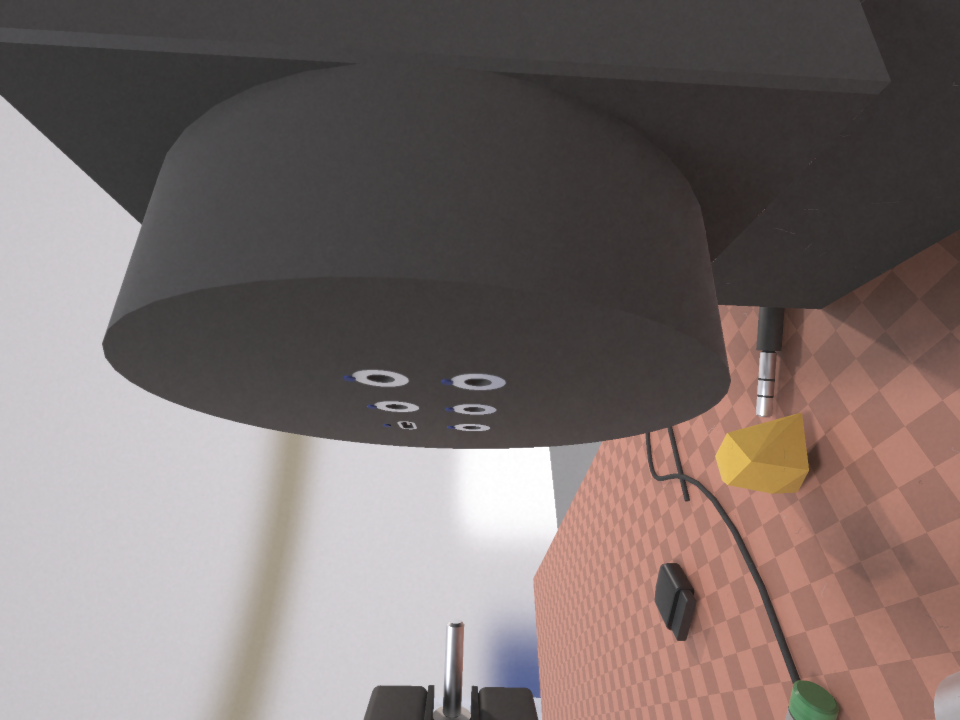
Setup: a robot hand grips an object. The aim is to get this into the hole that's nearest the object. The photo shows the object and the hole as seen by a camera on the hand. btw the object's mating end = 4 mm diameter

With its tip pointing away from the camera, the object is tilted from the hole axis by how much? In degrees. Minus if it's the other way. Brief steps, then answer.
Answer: If it were straight, the object would be seen about 101° from end-on
It's seen about 107° from end-on
Its rear end leans 107 - 101 = 6° farther from the camera, so its tip points closer to the camera
=> -6
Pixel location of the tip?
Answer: [455, 621]
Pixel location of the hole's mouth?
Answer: [471, 427]
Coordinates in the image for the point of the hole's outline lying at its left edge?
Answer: [462, 427]
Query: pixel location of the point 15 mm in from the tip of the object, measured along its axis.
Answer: [452, 698]
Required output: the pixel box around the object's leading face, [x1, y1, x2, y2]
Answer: [449, 619, 461, 623]
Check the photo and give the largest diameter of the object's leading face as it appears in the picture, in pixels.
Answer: 12 px
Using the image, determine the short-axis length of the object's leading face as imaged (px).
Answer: 4 px
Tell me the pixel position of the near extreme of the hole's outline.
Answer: [472, 425]
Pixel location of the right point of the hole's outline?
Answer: [481, 427]
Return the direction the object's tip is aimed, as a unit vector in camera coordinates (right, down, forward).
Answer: [0.03, -0.97, 0.23]
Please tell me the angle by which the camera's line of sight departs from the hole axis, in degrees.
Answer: 79 deg
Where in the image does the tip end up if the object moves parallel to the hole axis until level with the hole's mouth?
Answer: [463, 427]
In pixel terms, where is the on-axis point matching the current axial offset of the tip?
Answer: [465, 621]
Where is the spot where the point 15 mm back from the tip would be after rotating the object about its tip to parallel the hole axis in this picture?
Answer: [452, 702]
